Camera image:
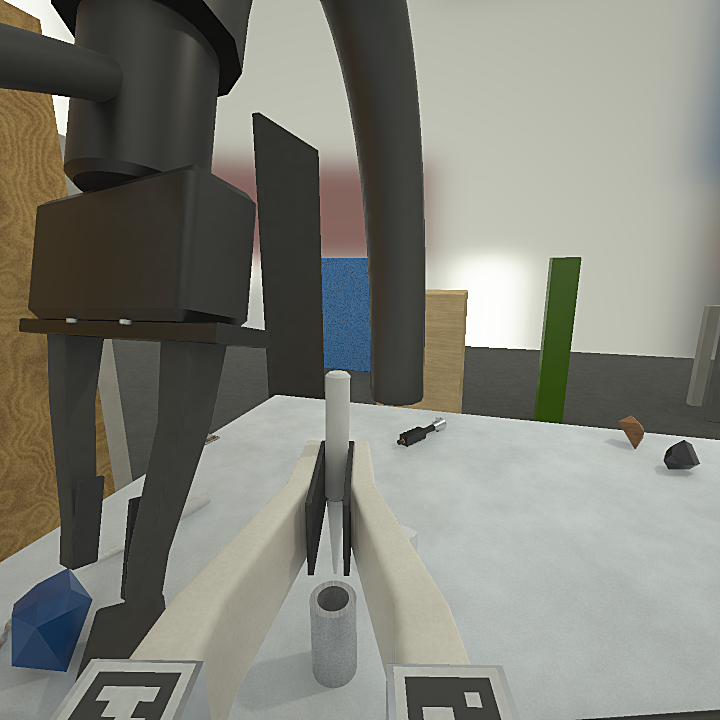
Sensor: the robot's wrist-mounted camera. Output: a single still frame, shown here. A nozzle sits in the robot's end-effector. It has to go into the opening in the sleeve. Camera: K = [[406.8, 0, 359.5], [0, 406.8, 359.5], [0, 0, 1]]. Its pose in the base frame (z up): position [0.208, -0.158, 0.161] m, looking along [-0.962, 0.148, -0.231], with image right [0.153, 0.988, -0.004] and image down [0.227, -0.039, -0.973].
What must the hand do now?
Shift the nozzle 7 mm further from the camera. Then slide it straight in.

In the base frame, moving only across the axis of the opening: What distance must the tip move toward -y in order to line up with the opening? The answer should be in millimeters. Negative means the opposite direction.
1

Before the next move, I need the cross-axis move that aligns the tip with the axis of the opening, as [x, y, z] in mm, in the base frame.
[-7.0, -0.6, 0.0]

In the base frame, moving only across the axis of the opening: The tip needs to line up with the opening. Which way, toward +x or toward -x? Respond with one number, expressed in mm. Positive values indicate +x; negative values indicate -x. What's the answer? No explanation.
-7

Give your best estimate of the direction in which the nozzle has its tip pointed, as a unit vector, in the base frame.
[0.03, -0.03, -1.00]

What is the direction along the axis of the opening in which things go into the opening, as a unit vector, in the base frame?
[0.00, 0.00, -1.00]
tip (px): (335, 572)
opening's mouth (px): (333, 598)
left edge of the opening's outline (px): (317, 599)
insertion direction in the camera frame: [0.00, 0.97, 0.23]
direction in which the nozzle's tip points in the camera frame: [-0.02, 0.98, 0.20]
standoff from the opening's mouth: 18 mm
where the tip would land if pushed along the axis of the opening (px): (336, 612)
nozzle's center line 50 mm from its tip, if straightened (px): (332, 445)
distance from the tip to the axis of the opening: 7 mm
